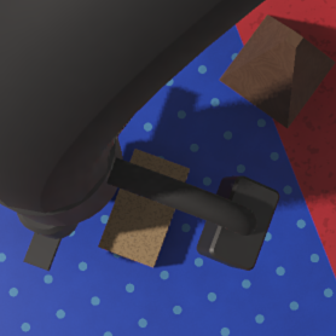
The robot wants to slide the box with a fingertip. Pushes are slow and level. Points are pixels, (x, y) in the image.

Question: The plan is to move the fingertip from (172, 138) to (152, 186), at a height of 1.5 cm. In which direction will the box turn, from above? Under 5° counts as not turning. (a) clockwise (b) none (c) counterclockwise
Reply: b

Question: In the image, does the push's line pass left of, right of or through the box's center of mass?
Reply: Through it

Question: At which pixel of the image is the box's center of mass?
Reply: (144, 208)

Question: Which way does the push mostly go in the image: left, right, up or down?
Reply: down
